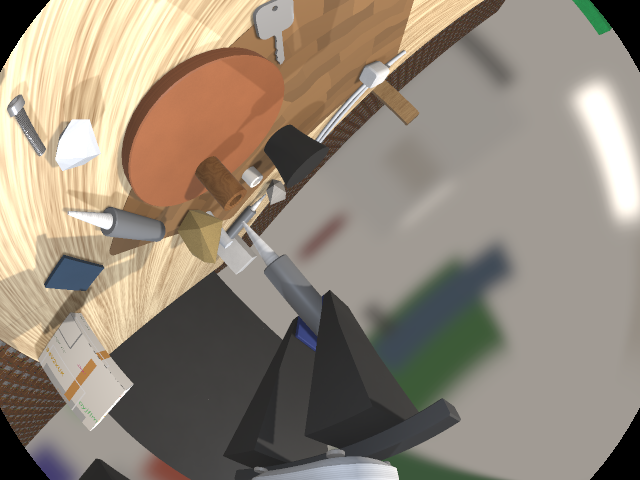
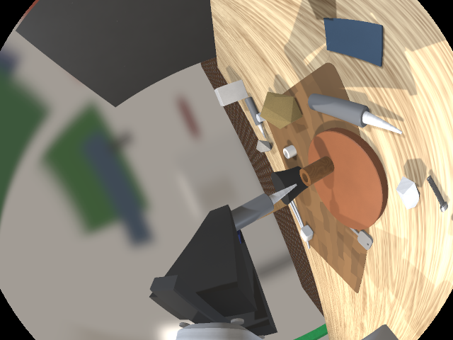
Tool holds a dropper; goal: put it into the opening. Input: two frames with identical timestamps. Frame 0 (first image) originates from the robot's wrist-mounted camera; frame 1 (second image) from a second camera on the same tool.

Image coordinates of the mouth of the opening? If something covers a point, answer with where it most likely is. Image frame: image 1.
[235, 200]
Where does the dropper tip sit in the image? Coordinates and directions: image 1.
[242, 222]
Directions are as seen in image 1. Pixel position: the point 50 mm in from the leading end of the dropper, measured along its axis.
[286, 278]
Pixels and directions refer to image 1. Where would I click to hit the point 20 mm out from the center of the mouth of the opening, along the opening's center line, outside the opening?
[252, 219]
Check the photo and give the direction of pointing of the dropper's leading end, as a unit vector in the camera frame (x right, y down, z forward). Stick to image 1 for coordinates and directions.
[-0.64, -0.76, 0.11]
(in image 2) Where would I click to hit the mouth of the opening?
[305, 177]
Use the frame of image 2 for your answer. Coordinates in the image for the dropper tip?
[296, 184]
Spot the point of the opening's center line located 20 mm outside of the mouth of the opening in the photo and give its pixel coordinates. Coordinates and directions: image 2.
[291, 185]
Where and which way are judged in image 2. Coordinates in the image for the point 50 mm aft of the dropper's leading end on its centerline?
[257, 208]
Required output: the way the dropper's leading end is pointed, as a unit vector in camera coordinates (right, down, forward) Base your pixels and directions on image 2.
[0.89, -0.42, 0.20]
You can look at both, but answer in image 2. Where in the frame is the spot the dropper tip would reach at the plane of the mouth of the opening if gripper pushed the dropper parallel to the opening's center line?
[309, 177]
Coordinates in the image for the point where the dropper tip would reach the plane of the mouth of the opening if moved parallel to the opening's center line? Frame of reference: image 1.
[226, 203]
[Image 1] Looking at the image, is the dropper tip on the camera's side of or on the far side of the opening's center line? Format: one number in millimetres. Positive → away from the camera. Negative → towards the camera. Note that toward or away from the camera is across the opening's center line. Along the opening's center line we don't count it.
-8.6
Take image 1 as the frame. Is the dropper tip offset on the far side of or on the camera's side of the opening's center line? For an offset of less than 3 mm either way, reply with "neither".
camera's side
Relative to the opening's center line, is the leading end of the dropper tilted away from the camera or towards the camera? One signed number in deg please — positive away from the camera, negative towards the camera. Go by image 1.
9
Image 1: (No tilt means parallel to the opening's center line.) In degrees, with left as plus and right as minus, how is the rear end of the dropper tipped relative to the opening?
+5°
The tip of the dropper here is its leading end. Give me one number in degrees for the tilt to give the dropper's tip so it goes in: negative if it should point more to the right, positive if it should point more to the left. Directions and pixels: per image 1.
+5°
